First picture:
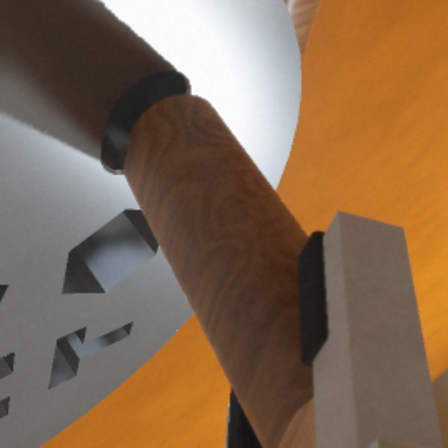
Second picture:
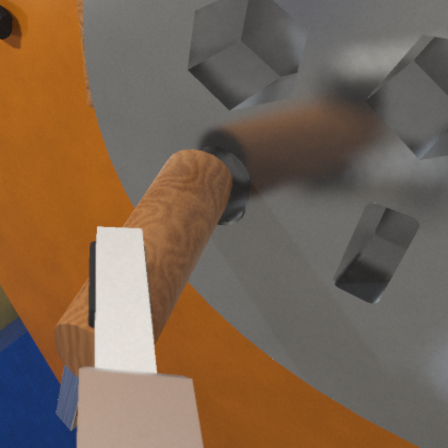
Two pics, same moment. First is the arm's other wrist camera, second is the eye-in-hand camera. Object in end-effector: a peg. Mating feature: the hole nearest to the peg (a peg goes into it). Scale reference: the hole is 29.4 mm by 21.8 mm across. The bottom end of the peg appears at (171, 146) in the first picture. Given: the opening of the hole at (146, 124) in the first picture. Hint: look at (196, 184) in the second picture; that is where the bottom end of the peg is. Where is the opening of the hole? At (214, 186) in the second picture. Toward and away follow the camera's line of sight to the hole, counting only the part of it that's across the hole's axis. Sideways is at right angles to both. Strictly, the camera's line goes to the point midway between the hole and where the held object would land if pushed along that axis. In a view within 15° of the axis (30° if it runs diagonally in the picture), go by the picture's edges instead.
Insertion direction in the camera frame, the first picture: [-0.54, -0.64, 0.55]
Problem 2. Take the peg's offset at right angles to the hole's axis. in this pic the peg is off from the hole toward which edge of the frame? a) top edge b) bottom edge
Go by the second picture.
a
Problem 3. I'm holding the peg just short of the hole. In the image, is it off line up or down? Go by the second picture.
up
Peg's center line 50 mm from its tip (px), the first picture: (272, 312)
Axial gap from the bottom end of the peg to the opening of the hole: 6.4 mm
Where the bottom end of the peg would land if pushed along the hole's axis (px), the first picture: (155, 129)
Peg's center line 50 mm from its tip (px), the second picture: (131, 294)
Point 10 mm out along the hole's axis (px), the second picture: (197, 199)
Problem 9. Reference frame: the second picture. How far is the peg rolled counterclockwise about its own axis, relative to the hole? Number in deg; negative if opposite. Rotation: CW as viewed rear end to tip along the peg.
-3
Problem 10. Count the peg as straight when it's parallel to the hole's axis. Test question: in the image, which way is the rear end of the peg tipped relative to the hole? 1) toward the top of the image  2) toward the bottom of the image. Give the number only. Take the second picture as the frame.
2
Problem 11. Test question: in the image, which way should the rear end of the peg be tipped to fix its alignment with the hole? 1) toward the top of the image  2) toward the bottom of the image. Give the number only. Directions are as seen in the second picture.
1
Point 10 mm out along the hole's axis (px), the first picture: (170, 152)
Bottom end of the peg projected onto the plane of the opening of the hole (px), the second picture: (207, 176)
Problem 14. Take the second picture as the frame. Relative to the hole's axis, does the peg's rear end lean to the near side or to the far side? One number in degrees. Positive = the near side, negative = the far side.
3
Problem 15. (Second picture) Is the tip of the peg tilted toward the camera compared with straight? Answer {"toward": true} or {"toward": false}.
{"toward": false}
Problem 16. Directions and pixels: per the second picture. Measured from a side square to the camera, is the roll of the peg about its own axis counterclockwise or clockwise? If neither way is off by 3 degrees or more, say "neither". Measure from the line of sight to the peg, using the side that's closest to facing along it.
Counterclockwise
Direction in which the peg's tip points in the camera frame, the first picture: [-0.33, -0.61, 0.72]
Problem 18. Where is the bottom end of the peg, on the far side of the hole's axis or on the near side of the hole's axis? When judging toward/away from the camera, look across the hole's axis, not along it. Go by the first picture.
Far side
